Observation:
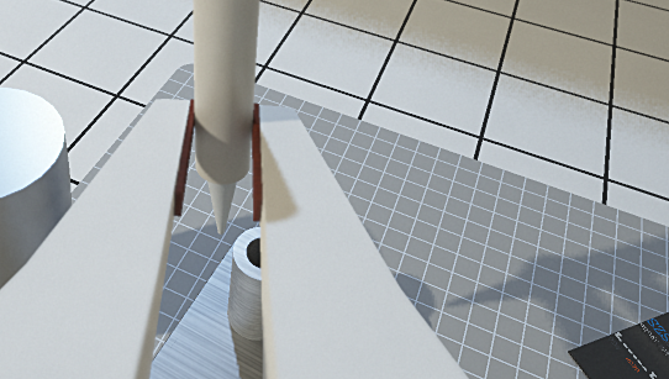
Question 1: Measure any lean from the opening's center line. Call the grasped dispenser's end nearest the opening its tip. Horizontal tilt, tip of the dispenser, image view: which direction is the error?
Right

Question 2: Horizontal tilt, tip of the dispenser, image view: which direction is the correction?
Left

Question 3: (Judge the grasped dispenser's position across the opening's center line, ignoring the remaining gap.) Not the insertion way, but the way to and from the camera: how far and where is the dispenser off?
9.6 mm too close to the camera

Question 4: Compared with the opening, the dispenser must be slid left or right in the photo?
Right

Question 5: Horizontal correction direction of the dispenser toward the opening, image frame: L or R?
R
